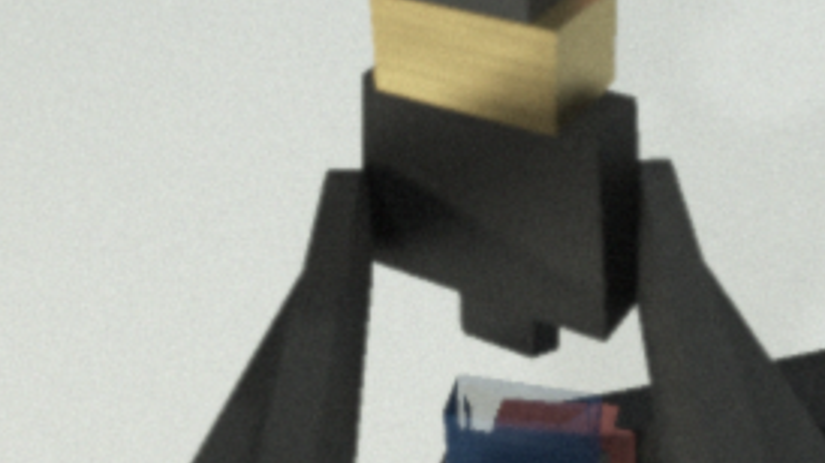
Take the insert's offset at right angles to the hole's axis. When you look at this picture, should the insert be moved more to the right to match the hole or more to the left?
right

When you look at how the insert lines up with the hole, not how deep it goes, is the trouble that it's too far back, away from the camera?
Yes

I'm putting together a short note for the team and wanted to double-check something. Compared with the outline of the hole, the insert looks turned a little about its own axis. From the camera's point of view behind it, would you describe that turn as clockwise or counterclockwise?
Clockwise

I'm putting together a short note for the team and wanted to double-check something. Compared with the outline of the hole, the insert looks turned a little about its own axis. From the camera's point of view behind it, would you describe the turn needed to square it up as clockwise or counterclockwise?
Counterclockwise

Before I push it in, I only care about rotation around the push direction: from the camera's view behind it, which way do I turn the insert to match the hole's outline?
Counterclockwise
